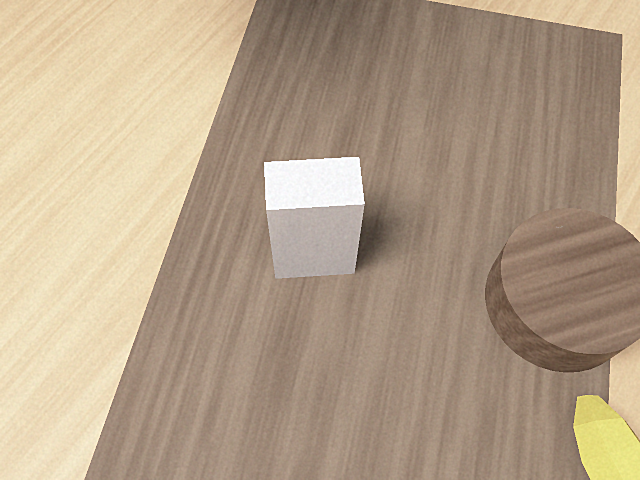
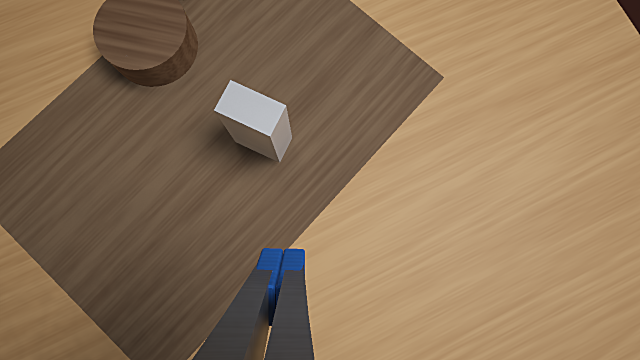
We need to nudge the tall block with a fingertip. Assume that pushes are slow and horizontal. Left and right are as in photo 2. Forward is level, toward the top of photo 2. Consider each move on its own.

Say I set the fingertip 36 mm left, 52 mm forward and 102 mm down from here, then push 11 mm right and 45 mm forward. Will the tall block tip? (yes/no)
yes

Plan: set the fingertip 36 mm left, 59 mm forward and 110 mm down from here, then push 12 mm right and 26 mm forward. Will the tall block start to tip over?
Yes

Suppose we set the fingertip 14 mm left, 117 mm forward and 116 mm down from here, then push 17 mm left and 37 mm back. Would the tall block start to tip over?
Yes
